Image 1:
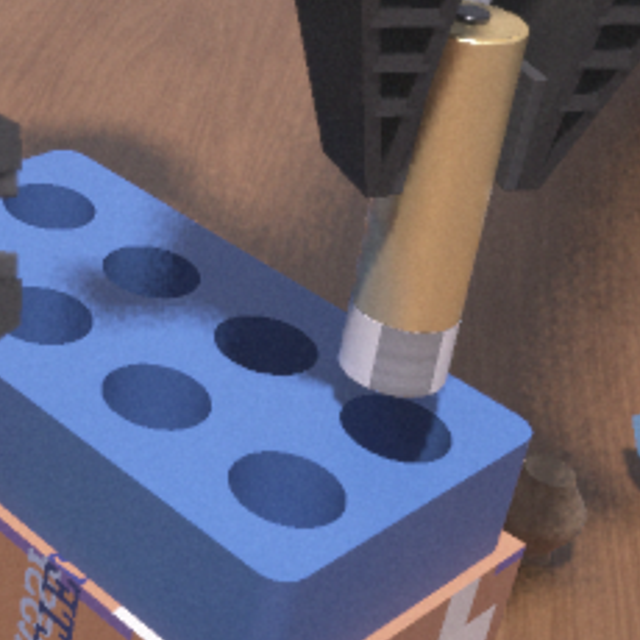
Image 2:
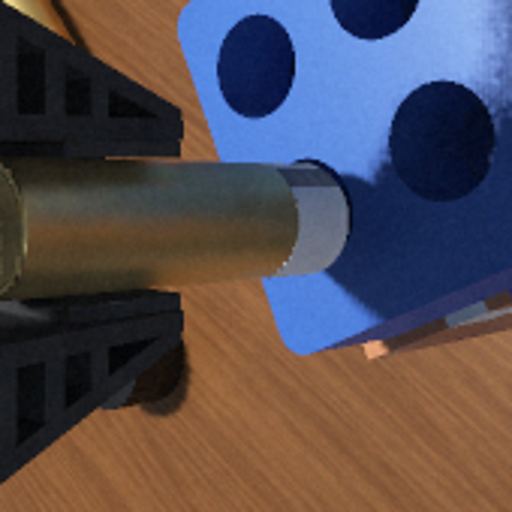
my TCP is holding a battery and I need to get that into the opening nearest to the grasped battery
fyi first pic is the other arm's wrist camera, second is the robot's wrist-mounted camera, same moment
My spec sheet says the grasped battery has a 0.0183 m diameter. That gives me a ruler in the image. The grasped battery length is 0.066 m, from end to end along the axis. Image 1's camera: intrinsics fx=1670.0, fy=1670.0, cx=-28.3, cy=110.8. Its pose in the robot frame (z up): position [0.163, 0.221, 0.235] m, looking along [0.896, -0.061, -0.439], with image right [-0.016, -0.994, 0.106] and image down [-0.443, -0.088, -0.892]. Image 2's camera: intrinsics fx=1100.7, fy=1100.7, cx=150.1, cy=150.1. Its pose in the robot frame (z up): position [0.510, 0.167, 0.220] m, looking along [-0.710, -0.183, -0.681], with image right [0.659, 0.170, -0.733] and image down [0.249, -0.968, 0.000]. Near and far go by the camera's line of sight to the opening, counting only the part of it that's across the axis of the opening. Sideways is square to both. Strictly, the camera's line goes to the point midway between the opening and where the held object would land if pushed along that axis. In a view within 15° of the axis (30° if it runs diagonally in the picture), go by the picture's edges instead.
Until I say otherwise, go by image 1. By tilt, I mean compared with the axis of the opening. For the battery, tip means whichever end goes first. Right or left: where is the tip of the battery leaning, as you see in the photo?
right

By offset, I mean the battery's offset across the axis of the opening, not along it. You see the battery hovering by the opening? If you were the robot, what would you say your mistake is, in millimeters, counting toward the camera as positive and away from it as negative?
-5.0 mm
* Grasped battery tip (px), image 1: [391, 367]
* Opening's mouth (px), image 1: [395, 427]
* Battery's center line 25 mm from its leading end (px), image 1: [419, 241]
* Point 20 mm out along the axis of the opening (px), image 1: [421, 330]
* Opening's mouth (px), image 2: [308, 213]
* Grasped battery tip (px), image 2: [304, 219]
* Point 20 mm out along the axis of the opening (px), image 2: [230, 218]
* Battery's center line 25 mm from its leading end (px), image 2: [200, 222]
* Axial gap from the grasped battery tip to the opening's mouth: 8.3 mm
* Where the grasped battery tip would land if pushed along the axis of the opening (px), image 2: [335, 217]
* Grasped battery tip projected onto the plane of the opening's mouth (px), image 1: [381, 407]
